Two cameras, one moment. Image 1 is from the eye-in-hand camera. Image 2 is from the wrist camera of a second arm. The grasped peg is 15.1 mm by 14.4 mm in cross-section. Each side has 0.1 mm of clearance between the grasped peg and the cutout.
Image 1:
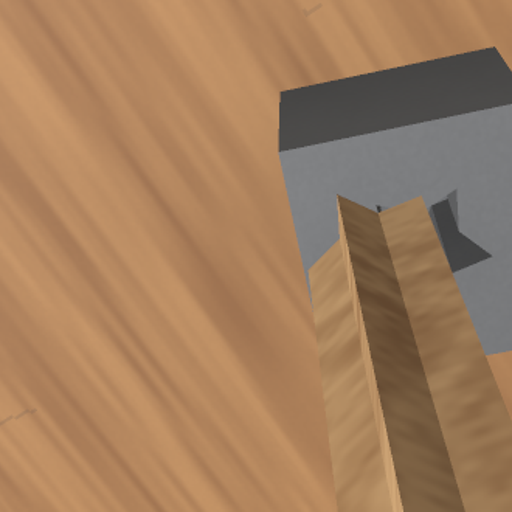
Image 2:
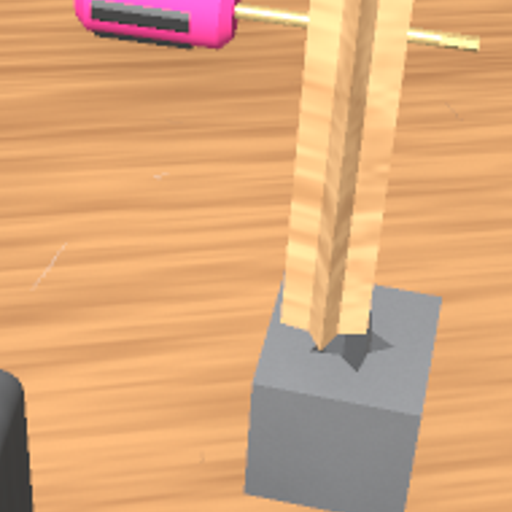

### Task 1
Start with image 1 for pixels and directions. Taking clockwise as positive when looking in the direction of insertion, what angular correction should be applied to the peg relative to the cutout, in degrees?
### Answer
-13°
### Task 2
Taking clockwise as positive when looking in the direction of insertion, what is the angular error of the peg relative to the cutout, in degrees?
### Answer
13°
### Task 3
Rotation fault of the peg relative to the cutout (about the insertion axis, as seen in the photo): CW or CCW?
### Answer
CW
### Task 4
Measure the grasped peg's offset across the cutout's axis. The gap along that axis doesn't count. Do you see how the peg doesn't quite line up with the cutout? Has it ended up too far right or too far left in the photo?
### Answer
It's ended up too far left.
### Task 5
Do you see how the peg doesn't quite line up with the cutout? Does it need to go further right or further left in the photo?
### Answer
It needs to go further right.
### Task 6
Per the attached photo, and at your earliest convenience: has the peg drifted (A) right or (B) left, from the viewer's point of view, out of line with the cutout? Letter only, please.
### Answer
B
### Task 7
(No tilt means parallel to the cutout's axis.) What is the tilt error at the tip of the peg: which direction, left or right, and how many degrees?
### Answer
Left, 2°
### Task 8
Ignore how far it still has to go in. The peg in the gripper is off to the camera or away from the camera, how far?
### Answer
To the camera, 4.7 mm.
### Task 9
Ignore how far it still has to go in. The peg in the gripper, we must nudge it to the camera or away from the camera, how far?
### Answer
Away from the camera, 4.7 mm.
